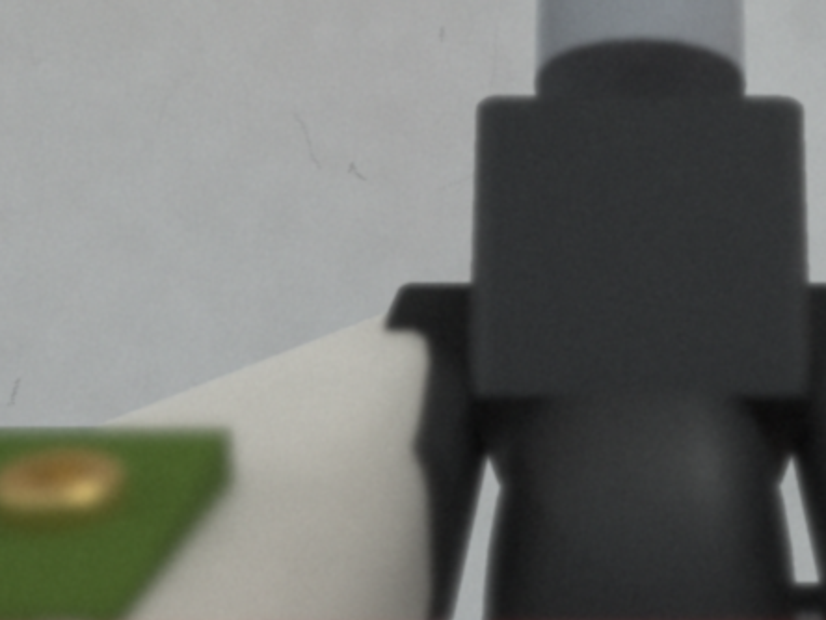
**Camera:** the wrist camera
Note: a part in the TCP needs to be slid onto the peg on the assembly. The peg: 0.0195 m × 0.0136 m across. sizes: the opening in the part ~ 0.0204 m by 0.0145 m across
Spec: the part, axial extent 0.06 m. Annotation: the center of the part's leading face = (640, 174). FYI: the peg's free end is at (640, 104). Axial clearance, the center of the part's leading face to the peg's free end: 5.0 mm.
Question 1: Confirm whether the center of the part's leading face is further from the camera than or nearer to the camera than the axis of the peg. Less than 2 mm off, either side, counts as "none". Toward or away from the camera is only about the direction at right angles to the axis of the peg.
none
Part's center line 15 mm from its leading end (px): (640, 398)
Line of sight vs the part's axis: 68°
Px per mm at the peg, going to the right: 15.2
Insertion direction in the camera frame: [-0.01, -0.95, 0.30]
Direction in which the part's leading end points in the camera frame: [-0.01, -0.95, 0.30]
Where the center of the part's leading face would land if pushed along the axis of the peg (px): (640, 104)
